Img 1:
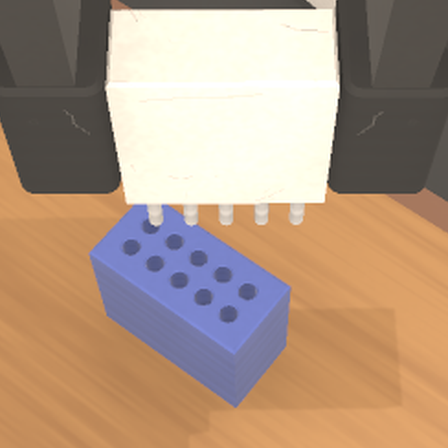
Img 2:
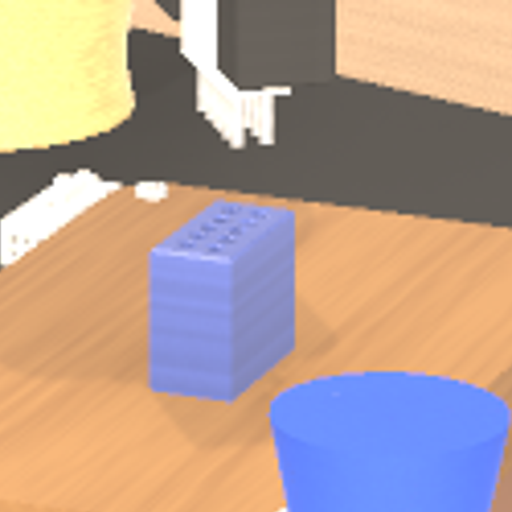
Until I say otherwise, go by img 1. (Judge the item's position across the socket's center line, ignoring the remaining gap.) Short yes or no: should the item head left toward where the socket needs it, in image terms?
Yes
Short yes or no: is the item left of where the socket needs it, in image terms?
No
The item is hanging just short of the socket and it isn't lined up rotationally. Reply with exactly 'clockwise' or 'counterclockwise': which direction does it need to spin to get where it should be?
clockwise
